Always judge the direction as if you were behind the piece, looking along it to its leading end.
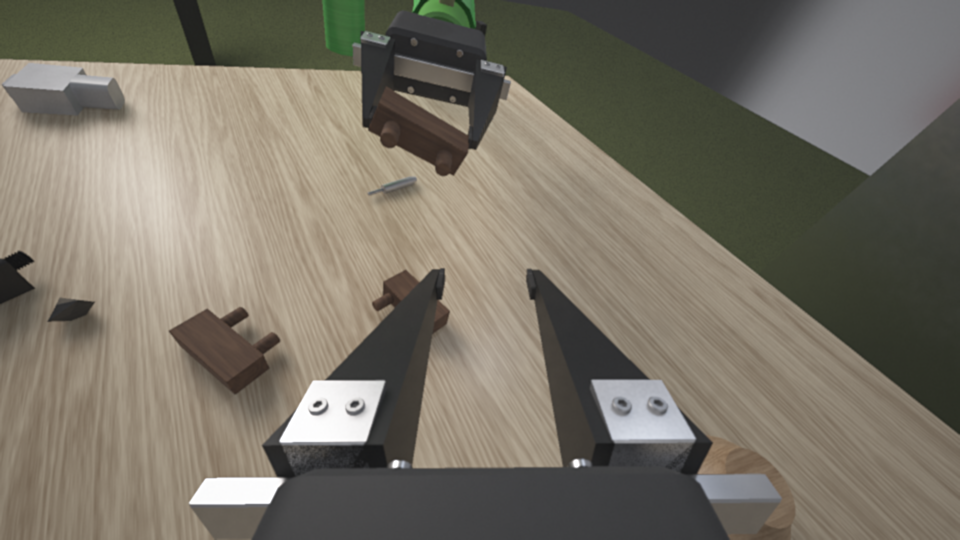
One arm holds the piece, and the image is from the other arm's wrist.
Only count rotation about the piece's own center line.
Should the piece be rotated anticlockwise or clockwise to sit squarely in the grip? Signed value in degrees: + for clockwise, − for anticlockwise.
20
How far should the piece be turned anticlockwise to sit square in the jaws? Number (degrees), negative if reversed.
-20
